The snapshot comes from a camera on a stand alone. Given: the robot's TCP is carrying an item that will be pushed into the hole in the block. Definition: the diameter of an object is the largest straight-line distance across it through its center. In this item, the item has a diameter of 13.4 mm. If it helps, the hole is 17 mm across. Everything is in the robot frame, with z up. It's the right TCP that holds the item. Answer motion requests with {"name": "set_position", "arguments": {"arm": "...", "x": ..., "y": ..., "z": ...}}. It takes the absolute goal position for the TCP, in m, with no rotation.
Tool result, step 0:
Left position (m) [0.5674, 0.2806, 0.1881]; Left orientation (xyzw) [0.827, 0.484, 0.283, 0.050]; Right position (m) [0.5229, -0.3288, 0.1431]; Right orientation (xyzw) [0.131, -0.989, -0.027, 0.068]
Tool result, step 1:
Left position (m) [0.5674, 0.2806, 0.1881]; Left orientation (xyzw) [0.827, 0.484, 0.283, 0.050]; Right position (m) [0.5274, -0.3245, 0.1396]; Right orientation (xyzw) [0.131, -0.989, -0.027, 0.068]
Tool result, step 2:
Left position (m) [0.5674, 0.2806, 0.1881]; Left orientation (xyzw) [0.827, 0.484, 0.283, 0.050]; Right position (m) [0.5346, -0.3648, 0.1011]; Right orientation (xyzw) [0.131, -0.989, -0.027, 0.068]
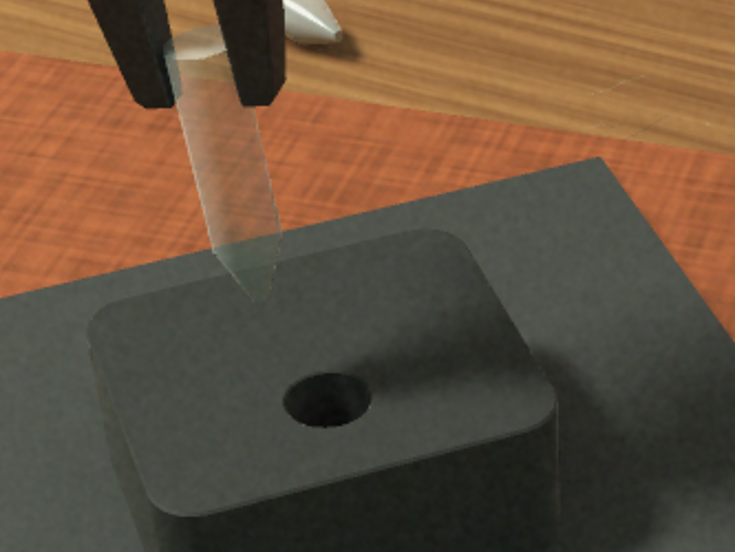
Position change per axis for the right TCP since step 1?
[0.0072, -0.0403, -0.0385]
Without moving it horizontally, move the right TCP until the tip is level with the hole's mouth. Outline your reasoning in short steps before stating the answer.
Now at [0.5346, -0.3648, 0.1011]
Move by [0.0000, 0.0000, -0.0213]
x: 0.5346 + 0.0000 = 0.5346
y: -0.3648 + 0.0000 = -0.3648
z: 0.1011 - 0.0213 = 0.0798
=> {"name": "set_position", "arguments": {"arm": "right", "x": 0.5346, "y": -0.3648, "z": 0.0798}}
